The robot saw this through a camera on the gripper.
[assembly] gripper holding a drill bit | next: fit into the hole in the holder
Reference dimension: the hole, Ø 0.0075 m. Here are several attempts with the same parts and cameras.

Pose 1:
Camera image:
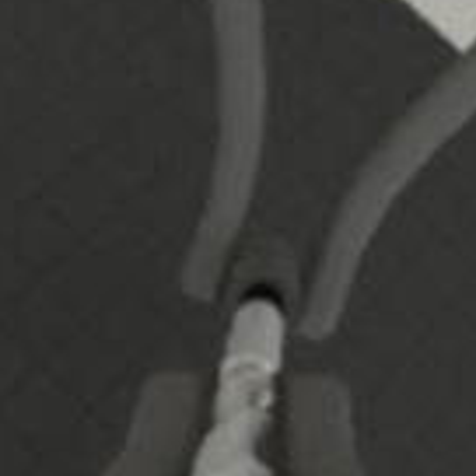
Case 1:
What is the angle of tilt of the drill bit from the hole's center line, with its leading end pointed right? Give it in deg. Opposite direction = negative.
0

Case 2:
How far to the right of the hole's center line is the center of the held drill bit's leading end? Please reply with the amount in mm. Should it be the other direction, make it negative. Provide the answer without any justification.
0

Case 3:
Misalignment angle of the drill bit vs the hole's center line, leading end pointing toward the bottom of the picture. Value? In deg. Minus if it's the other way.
0
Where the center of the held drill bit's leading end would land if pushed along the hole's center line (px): (261, 305)

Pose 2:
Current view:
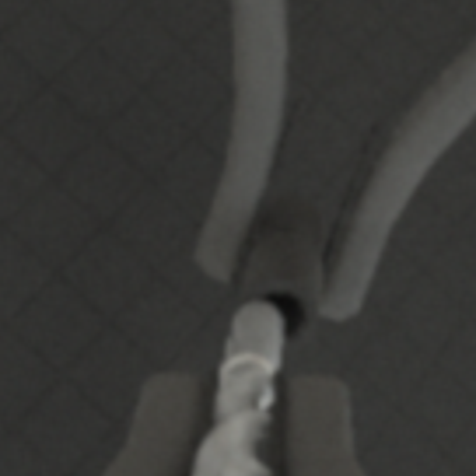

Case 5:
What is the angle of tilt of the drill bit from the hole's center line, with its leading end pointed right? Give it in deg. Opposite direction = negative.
0

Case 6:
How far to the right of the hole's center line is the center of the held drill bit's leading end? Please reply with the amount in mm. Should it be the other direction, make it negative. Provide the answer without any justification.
-3

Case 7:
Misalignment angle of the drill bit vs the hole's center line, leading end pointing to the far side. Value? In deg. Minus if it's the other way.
+12
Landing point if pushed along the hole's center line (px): (258, 322)

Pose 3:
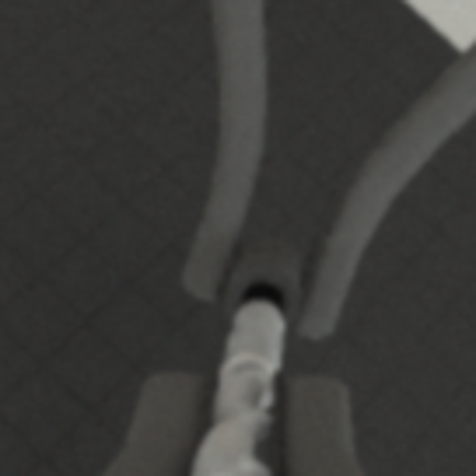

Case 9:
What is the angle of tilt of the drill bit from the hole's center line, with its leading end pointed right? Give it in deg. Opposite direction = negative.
0

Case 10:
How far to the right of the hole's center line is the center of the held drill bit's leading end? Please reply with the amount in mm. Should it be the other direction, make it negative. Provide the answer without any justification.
0

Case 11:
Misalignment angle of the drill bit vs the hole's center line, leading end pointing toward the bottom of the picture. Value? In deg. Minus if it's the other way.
0
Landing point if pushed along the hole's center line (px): (262, 304)

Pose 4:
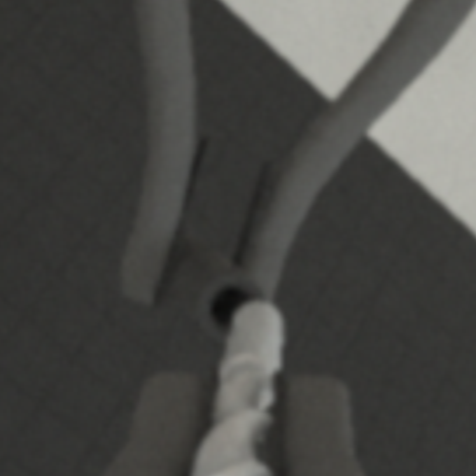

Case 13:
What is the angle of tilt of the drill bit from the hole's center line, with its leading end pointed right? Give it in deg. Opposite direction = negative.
+16

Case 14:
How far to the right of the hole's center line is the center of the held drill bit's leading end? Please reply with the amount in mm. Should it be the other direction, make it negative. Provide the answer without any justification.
-2

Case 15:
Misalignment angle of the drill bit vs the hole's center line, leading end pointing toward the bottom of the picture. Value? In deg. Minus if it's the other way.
+3
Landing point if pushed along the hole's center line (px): (219, 290)

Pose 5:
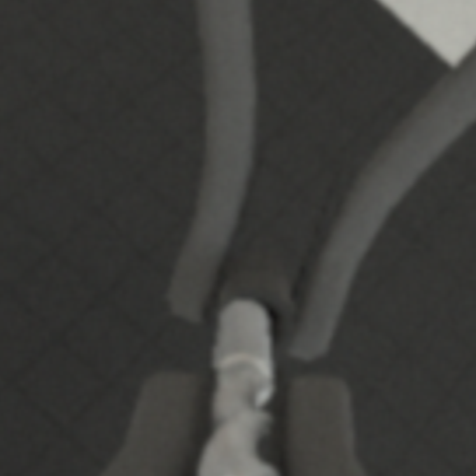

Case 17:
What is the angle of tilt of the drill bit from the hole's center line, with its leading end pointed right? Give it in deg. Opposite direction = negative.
0

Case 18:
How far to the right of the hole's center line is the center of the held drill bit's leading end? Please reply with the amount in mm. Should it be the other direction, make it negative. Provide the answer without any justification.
-2

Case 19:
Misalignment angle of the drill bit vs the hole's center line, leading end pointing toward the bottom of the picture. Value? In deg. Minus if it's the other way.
0
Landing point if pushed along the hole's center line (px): (243, 316)

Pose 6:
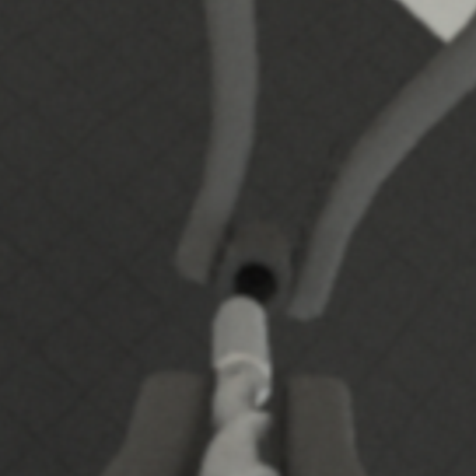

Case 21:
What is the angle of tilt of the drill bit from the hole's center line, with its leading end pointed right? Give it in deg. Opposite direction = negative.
-2

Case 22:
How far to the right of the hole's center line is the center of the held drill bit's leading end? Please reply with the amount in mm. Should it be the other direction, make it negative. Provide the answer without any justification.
-1

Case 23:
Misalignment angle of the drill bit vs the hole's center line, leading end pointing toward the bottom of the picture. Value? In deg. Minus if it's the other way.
-1
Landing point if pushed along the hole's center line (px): (245, 293)

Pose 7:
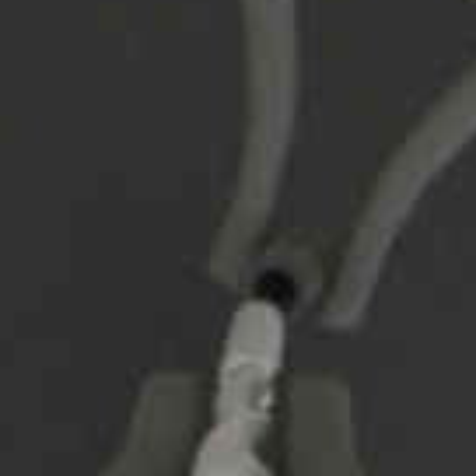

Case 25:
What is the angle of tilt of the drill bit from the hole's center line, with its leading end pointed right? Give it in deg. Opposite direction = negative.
-7

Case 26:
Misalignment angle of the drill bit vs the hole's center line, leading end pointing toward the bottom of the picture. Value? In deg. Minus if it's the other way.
0
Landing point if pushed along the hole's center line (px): (273, 305)
